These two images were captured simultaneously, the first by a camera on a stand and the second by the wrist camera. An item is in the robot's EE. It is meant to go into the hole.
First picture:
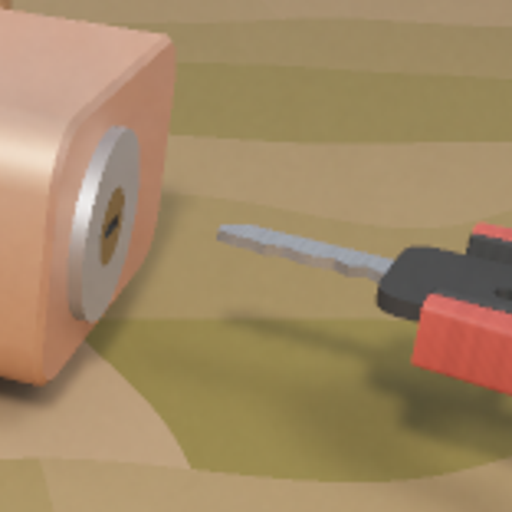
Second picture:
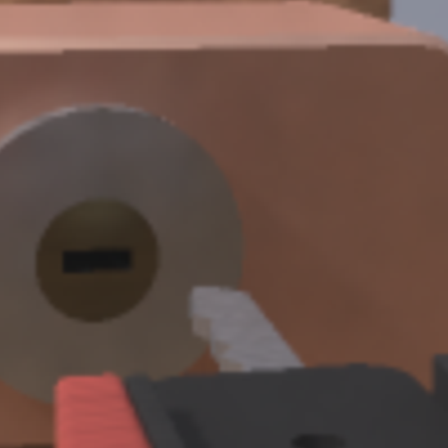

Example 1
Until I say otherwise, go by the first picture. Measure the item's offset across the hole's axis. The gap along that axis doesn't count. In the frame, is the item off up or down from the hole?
up
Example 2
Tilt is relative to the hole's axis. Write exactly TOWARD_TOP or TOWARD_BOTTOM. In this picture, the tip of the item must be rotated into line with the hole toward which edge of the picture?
TOWARD_BOTTOM
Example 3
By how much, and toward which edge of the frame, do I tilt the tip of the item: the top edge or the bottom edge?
3° toward the bottom edge
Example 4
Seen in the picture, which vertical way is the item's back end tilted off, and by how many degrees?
Down, 3°
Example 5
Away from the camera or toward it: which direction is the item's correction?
Toward the camera.
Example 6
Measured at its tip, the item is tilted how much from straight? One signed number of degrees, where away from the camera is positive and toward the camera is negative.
+6°
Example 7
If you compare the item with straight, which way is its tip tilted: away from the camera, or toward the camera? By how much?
Away from the camera, 6 degrees
